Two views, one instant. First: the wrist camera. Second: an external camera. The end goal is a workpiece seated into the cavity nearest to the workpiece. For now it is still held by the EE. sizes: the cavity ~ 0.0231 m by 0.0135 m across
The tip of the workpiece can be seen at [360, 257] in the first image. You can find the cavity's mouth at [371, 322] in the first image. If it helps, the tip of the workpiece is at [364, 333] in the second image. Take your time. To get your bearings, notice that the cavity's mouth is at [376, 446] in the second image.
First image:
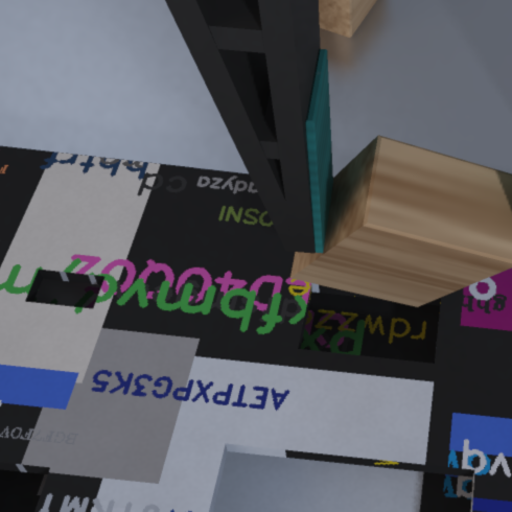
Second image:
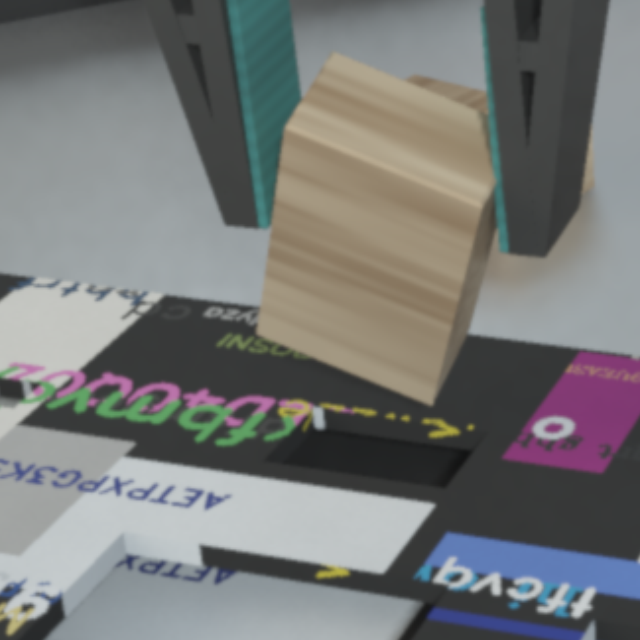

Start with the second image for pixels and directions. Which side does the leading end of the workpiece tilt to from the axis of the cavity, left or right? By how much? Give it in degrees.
10° left
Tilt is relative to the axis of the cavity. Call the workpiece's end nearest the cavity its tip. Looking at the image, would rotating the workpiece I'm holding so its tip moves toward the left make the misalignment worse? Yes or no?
Yes
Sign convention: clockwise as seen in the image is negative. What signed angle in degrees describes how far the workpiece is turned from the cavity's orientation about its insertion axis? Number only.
2
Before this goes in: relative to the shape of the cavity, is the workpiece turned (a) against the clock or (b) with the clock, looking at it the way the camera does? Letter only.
a
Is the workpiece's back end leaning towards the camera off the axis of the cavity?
Yes
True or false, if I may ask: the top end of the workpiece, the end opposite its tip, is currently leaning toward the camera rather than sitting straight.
True
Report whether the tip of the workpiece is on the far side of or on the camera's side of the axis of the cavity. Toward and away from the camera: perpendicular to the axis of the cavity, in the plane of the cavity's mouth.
Far side
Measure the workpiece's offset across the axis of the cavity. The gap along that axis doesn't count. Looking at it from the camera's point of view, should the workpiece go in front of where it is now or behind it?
front
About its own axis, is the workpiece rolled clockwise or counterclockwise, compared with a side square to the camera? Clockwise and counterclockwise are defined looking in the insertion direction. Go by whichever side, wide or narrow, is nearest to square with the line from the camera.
Clockwise
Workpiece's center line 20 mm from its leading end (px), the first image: [403, 230]
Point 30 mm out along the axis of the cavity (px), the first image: [373, 214]
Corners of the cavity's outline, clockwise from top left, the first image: [311, 282], [441, 296], [434, 363], [297, 348]
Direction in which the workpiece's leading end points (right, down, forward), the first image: [-0.41, 0.22, 0.89]
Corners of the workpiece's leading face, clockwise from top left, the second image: [299, 261], [469, 330], [431, 407], [256, 336]
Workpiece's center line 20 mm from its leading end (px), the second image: [385, 228]
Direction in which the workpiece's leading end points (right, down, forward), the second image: [-0.24, 0.57, 0.79]
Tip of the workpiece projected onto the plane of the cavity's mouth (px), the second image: [373, 425]
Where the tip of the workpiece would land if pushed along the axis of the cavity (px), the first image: [360, 298]
